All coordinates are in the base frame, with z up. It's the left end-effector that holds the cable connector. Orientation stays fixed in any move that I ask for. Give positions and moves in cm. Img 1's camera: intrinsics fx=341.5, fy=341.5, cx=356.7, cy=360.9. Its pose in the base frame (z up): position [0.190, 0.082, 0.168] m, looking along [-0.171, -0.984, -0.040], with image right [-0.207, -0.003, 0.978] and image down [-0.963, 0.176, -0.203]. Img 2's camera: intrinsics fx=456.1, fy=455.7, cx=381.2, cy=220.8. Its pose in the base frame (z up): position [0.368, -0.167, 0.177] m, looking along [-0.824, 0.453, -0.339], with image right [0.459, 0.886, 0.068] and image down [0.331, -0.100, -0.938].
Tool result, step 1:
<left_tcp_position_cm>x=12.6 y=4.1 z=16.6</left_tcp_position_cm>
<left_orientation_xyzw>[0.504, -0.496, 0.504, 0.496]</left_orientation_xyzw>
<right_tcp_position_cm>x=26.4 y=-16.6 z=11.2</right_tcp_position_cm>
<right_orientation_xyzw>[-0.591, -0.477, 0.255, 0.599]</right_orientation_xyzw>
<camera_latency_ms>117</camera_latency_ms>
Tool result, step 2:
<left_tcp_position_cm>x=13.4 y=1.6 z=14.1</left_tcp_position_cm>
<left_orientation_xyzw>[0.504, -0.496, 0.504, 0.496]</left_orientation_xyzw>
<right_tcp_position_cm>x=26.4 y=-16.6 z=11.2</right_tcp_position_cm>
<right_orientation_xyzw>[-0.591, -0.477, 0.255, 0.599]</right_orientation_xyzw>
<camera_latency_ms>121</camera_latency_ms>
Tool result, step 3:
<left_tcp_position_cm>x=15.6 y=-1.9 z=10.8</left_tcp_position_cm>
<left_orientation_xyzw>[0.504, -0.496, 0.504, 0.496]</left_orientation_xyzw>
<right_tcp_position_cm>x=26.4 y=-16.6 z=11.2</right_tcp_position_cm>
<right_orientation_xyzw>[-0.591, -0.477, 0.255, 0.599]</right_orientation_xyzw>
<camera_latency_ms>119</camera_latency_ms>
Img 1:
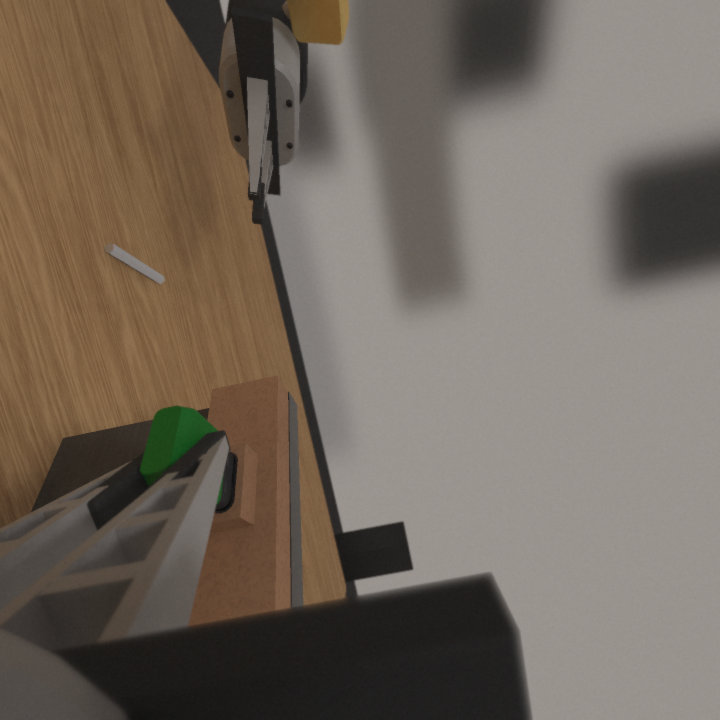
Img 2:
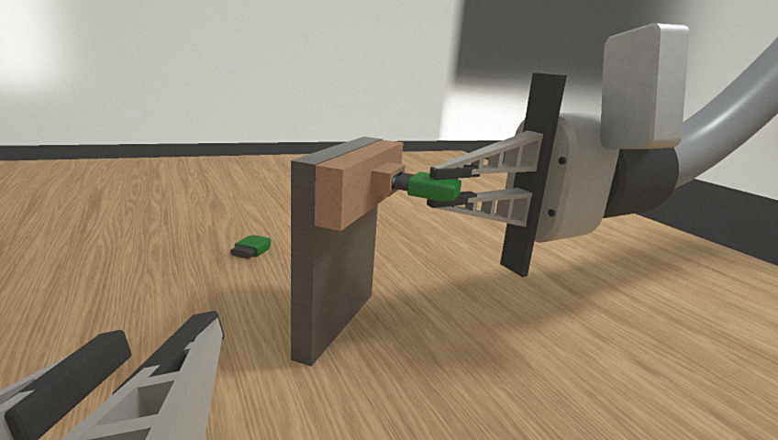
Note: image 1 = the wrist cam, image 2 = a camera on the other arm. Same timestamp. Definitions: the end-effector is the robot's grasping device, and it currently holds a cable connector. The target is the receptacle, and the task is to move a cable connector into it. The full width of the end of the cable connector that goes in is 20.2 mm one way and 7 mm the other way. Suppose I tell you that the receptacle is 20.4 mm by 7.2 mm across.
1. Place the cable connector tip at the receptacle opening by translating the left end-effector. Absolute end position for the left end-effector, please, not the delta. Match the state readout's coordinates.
x=15.5 y=-2.0 z=10.8

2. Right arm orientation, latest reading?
[-0.591, -0.477, 0.255, 0.599]
